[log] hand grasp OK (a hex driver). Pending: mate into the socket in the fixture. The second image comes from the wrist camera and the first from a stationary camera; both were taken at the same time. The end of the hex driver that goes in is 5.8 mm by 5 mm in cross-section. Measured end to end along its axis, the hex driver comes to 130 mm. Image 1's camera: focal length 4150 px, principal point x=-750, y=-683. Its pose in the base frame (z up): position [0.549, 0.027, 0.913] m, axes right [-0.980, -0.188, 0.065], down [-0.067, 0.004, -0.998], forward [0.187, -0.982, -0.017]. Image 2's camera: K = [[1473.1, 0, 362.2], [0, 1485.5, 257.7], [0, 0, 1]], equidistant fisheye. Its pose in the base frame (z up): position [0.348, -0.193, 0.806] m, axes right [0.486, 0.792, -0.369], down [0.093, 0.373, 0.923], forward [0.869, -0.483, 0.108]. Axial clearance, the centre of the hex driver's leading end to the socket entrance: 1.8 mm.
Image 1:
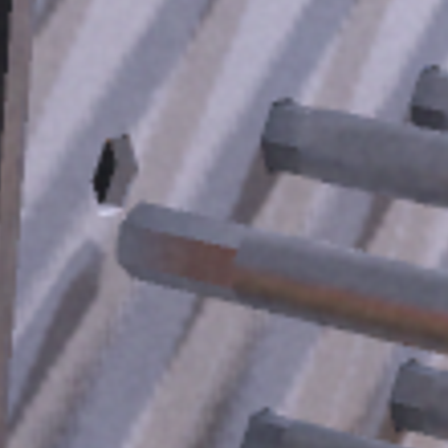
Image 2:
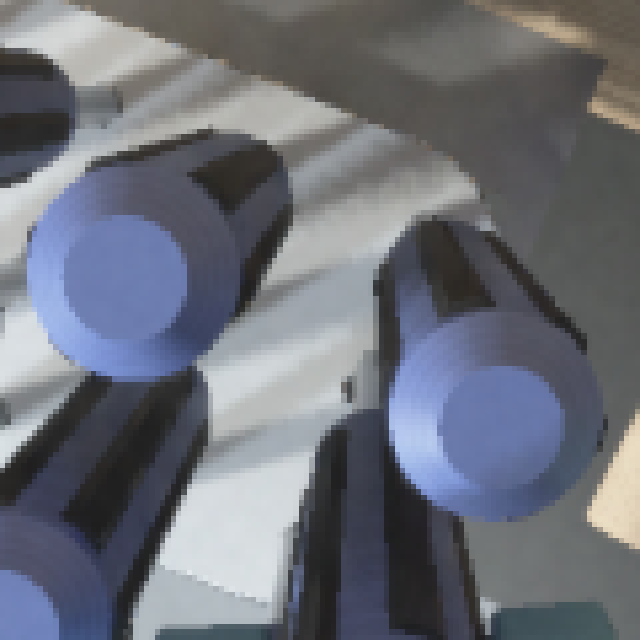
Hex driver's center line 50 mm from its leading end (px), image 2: x=376, y=448
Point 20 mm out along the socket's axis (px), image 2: x=361, y=420
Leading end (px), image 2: x=374, y=365
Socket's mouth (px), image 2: x=362, y=390
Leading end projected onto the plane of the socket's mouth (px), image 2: x=374, y=363
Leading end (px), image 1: x=131, y=238
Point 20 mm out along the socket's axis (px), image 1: x=360, y=230
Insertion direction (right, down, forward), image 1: [-0.74, -0.06, 0.67]
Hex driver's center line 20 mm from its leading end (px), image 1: x=378, y=297
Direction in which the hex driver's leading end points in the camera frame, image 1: [-0.74, -0.06, 0.67]
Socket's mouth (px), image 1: x=115, y=174
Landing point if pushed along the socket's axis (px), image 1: x=110, y=233
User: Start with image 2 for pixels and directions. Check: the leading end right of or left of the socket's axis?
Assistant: Right
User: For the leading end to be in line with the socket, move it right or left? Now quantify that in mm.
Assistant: Left, 1.8 mm
